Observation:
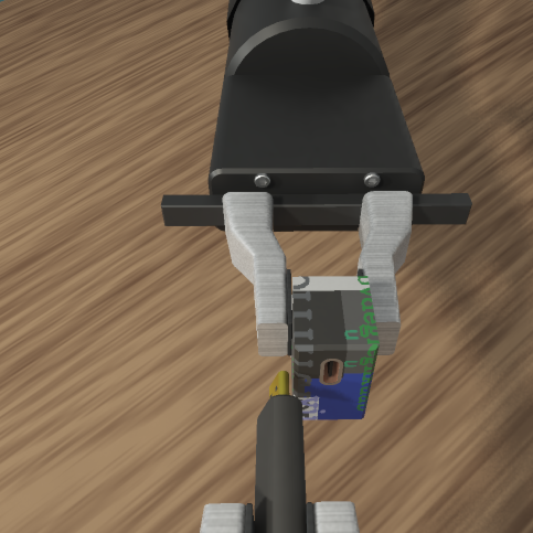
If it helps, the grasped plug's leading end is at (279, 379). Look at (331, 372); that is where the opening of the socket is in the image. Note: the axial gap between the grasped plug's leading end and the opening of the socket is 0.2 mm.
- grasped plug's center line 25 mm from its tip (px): (279, 501)
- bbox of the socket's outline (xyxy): [323, 360, 339, 383]
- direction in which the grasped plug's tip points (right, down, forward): [-0.02, -0.65, 0.76]
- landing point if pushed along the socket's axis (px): (279, 379)
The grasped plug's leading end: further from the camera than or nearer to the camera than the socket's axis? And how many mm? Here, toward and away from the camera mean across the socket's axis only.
further, 2.0 mm
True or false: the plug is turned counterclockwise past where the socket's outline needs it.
False
